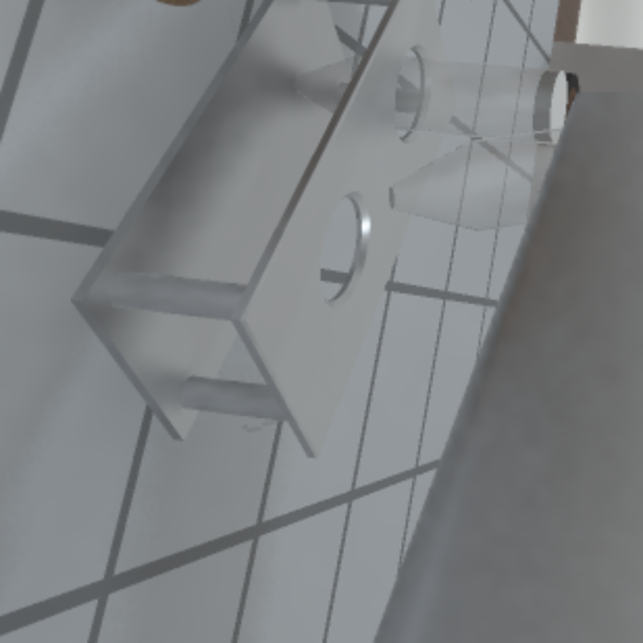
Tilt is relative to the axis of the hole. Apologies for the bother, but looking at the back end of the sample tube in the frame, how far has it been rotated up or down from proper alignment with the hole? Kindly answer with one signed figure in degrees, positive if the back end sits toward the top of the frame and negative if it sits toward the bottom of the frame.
+14°

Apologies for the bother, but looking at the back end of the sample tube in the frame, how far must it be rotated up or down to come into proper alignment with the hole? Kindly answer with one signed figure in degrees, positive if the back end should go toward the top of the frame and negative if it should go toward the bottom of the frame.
-14°

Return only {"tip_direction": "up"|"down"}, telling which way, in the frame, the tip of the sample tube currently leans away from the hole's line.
{"tip_direction": "down"}

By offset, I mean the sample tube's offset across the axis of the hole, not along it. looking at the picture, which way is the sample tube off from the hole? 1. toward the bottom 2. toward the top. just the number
2

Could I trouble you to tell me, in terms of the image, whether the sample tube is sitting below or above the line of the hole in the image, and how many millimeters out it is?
Above, 9 mm

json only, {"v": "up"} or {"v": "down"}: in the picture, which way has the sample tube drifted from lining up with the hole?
{"v": "up"}

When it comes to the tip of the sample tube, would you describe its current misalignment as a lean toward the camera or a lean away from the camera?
Toward

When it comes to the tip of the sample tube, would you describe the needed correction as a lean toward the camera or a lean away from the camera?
Away

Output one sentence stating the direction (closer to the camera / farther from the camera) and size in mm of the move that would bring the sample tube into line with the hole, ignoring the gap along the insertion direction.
Move it 13 mm farther from the camera.

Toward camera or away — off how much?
13 mm toward the camera.

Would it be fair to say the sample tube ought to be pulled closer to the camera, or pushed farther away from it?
pushed
